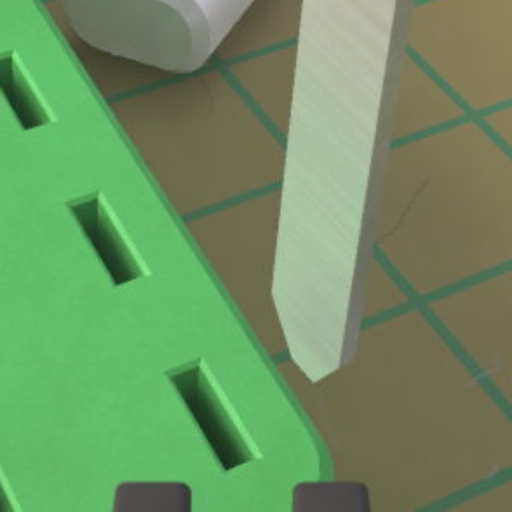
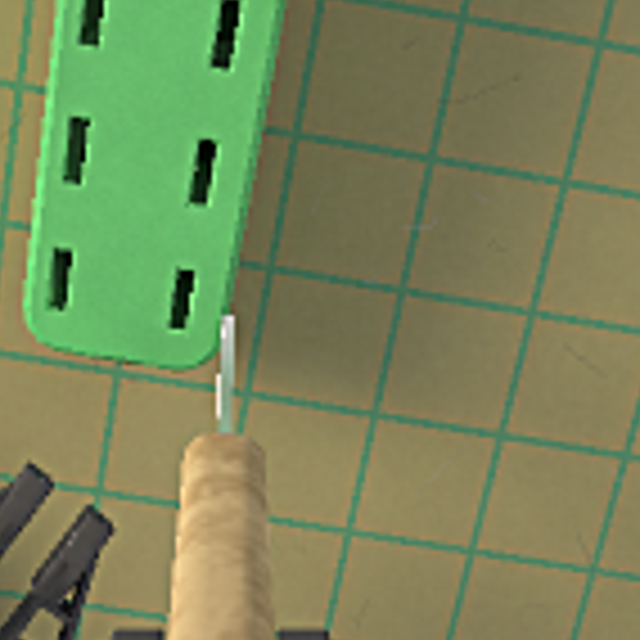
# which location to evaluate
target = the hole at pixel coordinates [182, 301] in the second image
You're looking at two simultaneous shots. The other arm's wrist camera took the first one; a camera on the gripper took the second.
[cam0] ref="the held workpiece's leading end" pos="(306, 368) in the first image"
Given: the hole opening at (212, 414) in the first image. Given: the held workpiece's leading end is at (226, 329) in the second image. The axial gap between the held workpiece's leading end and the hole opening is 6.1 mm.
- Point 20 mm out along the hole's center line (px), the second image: (177, 335)
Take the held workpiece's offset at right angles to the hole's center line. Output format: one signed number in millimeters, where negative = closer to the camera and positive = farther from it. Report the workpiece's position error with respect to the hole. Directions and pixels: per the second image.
3
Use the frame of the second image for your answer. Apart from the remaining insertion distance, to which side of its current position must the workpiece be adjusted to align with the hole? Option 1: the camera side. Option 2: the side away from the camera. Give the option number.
1
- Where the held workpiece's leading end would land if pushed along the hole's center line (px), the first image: (301, 397)
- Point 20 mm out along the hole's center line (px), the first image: (222, 311)
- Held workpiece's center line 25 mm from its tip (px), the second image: (226, 373)
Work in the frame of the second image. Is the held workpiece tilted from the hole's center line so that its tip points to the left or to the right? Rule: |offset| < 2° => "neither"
neither
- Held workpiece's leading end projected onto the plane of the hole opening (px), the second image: (227, 319)
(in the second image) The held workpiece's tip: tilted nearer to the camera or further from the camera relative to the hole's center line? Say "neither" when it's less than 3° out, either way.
neither
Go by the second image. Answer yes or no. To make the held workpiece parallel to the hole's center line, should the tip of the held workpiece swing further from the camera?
No
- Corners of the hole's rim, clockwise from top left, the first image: (170, 374), (199, 362), (256, 455), (226, 468)
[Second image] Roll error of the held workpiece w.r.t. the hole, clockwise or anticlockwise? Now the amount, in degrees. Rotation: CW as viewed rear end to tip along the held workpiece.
Anticlockwise, 7°
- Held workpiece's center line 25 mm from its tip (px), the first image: (325, 226)
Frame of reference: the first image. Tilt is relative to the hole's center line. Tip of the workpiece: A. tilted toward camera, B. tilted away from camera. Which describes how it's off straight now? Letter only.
A
